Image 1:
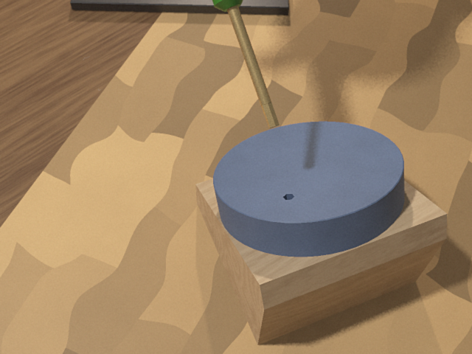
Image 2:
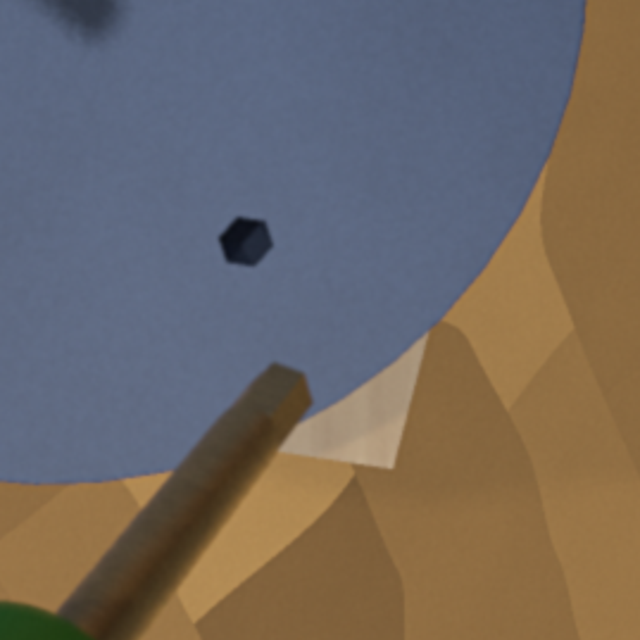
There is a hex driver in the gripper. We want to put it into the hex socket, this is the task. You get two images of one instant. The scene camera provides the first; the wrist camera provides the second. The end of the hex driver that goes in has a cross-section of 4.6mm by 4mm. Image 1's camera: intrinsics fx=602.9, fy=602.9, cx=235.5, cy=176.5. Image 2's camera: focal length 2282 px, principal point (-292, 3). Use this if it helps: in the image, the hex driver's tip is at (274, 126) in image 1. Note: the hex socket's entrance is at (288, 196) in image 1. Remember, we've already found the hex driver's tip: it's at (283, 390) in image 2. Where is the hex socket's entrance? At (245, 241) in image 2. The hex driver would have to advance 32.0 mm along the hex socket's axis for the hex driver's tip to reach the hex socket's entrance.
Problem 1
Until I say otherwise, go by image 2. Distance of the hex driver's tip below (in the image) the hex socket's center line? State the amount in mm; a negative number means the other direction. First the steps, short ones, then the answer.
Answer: Leading end at (283, 390), hex socket at (245, 241)
Gap along the axis ≈ 32.0 mm
Pushed straight in, it lands at (191, 237)
Its miss has a component of 4.8 px up in the image
Scale that way ≈ 10.86 px/mm
Offset = 4.8 / 10.86 = 0.4 mm
Answer: -0.4
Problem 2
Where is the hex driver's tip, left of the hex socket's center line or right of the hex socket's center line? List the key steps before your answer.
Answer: Leading end at (283, 390), hex socket at (245, 241)
Gap along the axis ≈ 32.0 mm
Pushed straight in, it lands at (191, 237)
Its miss has a component of 55.0 px left
Scale that way ≈ 11.5 px/mm
Offset = 55.0 / 11.5 = 4.8 mm
Answer: left
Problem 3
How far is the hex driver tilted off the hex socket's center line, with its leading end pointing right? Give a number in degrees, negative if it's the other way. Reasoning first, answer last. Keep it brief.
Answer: Leading end at (283, 390)
30 mm back along its center line: (159, 548)
If it were straight, that would be at (407, 596)
The difference has a component of 234.6 px left
At about 16.3 px/mm, that's 234.6 / 16.3 = 14.4 mm
Its back end leans asin(14.4 / 30) = 29° that way, so its leading end points right
Answer: +29
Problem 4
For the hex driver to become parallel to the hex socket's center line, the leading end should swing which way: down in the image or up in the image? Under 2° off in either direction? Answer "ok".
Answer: up
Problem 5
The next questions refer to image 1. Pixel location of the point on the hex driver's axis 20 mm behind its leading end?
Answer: (257, 80)
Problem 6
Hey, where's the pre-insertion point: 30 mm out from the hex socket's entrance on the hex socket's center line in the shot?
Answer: (280, 135)
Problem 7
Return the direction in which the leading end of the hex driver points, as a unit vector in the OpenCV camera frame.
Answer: [0.34, 0.94, 0.07]
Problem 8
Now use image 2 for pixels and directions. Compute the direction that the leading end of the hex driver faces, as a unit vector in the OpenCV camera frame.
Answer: [0.47, -0.18, 0.86]
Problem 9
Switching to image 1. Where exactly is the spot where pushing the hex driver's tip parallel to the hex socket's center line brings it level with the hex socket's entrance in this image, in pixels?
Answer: (283, 191)
